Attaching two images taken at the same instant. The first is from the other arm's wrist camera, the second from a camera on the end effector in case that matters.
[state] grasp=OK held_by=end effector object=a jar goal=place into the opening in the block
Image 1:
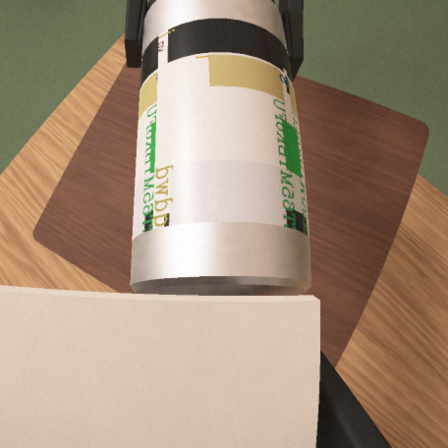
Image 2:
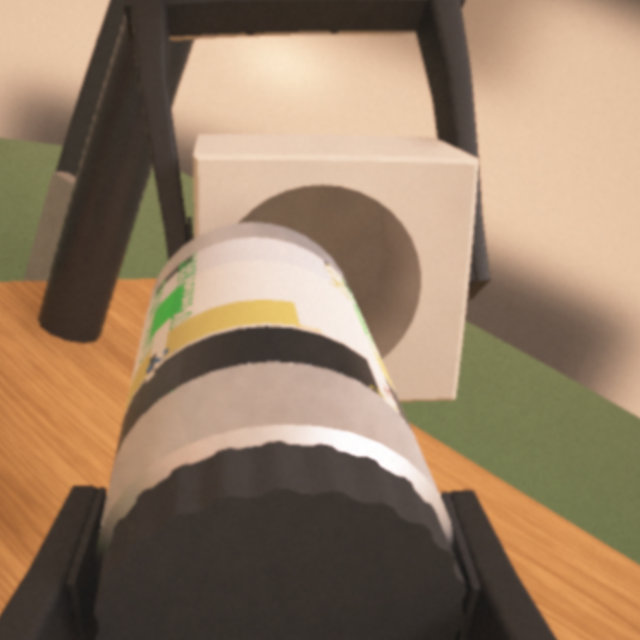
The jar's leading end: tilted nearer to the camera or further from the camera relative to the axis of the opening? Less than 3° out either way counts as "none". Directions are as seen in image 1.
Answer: none
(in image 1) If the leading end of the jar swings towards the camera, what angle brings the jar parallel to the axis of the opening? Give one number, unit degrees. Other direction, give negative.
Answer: -2
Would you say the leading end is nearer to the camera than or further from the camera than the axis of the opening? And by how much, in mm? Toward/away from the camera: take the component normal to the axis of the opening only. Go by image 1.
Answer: 10.0 mm further
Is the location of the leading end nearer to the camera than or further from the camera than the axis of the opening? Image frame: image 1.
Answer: further
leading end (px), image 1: (220, 295)
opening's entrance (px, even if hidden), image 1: (158, 302)
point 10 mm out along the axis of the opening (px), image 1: (159, 271)
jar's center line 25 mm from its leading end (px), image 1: (220, 223)
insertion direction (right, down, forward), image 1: [-0.04, 0.96, -0.29]
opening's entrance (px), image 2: (319, 288)
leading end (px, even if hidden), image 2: (250, 319)
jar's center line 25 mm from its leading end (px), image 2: (254, 355)
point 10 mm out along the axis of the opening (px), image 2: (323, 299)
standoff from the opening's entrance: 3.4 mm
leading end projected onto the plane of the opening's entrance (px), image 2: (250, 315)
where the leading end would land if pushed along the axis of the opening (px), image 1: (220, 305)
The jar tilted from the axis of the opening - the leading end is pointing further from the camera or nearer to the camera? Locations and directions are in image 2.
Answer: nearer
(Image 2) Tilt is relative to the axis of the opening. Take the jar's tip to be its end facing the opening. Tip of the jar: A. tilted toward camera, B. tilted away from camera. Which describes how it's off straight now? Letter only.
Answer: A
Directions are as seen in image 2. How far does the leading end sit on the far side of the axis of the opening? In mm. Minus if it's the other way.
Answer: +3.1
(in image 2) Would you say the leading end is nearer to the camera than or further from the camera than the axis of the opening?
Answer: further
